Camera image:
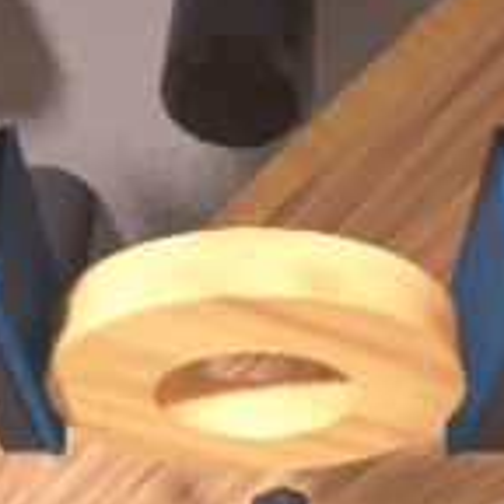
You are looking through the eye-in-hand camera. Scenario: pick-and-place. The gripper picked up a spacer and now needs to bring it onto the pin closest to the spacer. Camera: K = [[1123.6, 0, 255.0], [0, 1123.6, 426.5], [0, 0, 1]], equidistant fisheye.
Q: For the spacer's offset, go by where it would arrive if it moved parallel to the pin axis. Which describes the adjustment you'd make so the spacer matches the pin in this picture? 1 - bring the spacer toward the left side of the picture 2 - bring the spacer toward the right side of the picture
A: 1
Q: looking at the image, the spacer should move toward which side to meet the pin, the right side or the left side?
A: the left side
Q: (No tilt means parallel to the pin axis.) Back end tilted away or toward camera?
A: away
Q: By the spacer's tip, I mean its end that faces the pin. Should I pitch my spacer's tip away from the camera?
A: Yes.
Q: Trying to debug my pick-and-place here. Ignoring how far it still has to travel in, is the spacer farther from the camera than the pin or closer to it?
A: Farther
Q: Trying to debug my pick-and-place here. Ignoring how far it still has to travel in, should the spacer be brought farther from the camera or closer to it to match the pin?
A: Closer
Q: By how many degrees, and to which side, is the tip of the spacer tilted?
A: 3° to the left
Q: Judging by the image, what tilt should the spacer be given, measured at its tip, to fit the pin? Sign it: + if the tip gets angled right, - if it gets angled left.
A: 3°
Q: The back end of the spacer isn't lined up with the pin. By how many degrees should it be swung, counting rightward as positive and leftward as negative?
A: -3°
